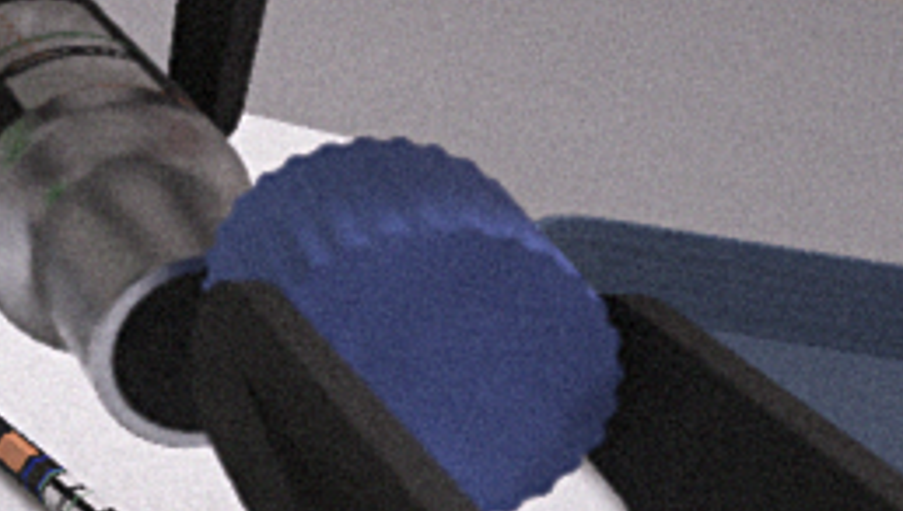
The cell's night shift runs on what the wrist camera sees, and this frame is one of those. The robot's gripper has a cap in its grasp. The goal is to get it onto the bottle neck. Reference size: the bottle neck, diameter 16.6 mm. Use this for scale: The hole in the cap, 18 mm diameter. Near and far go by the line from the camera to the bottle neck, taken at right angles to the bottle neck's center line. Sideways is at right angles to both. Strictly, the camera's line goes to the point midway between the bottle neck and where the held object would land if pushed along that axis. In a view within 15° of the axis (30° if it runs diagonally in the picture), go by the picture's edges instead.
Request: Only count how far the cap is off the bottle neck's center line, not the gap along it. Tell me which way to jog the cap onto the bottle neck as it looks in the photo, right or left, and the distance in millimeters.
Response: Left, 12 millimeters

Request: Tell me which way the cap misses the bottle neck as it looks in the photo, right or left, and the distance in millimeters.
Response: Right, 12 millimeters

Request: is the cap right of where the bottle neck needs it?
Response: yes

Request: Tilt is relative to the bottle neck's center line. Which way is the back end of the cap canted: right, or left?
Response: It's canted left.
